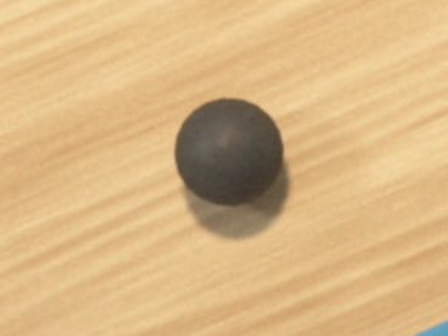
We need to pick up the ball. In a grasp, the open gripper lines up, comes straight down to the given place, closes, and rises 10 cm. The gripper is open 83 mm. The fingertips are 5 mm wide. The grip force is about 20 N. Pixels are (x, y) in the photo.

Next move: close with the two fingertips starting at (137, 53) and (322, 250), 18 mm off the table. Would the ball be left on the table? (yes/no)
no
